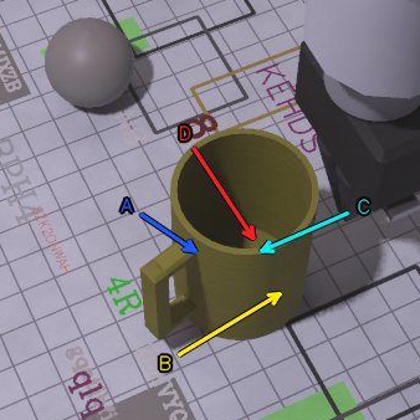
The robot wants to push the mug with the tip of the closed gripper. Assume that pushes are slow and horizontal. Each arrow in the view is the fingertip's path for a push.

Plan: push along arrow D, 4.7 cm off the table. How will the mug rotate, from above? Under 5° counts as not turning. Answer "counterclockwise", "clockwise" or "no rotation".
clockwise

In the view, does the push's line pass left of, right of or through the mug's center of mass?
Right of it

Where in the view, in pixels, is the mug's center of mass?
(232, 250)
